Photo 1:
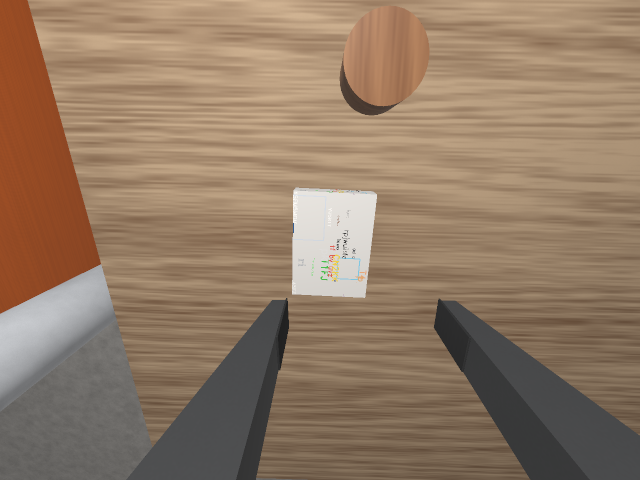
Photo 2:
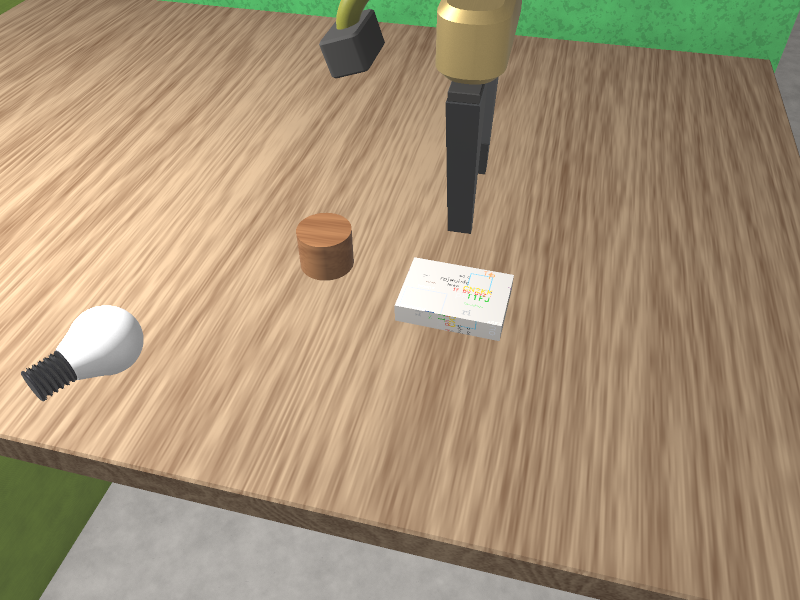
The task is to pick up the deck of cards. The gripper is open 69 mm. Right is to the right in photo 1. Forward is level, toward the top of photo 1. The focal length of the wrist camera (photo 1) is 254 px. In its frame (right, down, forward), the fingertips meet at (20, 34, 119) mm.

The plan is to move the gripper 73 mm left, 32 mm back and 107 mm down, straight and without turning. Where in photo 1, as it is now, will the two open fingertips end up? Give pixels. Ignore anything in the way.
(226, 272) and (301, 272)

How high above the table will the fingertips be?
-11 mm

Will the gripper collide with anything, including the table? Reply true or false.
true
